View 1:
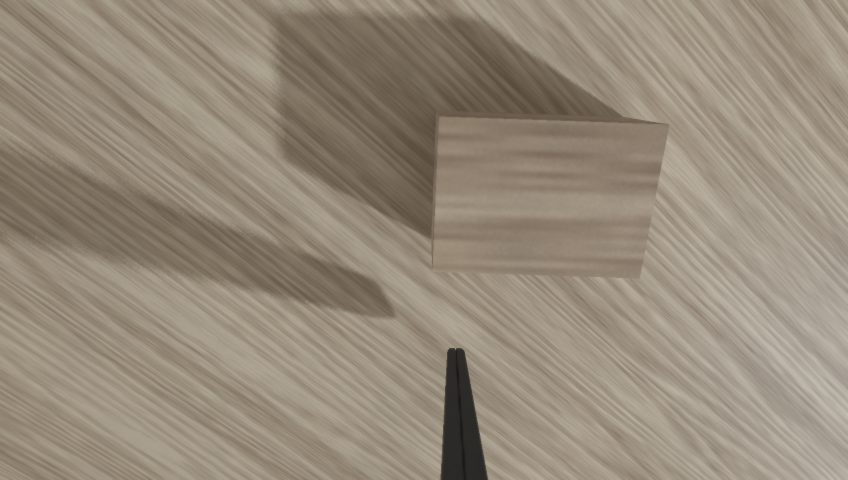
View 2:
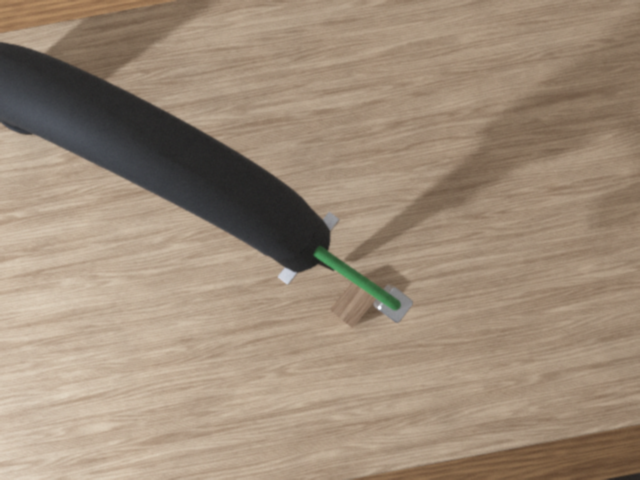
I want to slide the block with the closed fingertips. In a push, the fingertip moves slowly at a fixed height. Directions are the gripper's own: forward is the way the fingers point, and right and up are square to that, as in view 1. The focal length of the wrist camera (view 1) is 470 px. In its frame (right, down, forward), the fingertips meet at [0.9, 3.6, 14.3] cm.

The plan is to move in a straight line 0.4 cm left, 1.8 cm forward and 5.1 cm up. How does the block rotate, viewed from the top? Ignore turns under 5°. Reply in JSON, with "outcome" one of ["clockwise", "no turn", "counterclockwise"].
{"outcome": "clockwise"}
